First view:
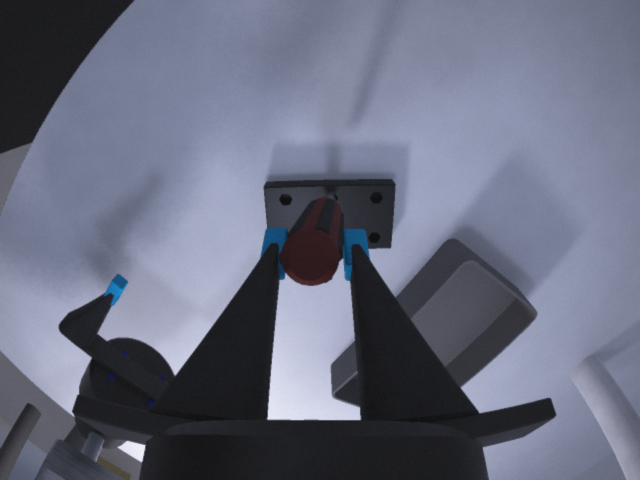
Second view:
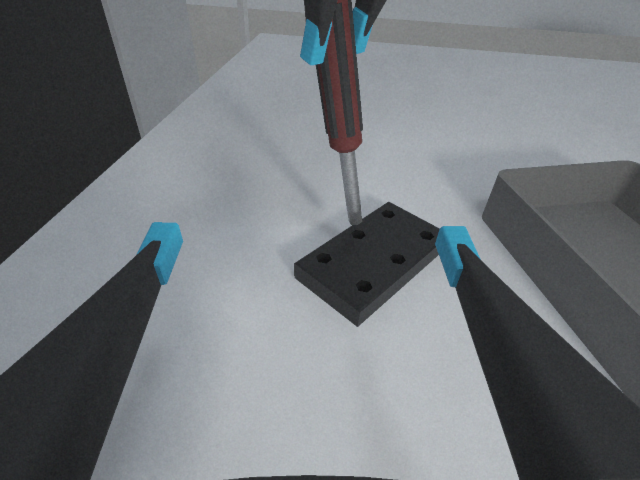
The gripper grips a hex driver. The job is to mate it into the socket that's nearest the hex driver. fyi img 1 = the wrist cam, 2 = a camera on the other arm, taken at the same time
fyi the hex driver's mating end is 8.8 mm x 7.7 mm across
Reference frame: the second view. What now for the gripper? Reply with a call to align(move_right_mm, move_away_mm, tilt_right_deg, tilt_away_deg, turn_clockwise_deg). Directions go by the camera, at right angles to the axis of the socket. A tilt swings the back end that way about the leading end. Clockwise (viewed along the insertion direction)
align(2.8, -0.3, 11, -2, -2)
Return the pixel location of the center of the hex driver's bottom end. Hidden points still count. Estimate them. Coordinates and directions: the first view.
(329, 199)
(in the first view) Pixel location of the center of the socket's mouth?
(331, 198)
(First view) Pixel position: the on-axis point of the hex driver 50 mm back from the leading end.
(324, 213)
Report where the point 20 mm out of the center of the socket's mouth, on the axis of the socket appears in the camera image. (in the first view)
(332, 208)
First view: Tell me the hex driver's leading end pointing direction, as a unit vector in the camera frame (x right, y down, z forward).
[0.07, -0.27, 0.96]
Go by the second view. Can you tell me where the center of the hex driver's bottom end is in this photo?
(355, 221)
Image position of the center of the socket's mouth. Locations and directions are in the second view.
(358, 234)
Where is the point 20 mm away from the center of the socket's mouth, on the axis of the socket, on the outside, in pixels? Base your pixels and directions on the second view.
(361, 209)
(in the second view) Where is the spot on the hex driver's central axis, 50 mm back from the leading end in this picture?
(346, 148)
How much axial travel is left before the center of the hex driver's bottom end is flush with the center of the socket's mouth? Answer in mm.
9.7 mm
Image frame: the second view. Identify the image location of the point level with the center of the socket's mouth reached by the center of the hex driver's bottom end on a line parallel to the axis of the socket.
(354, 233)
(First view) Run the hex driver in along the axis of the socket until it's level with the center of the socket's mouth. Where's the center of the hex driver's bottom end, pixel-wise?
(329, 195)
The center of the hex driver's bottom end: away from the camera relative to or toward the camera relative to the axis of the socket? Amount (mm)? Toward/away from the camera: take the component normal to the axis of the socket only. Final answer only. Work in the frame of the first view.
Toward, 2.5 mm
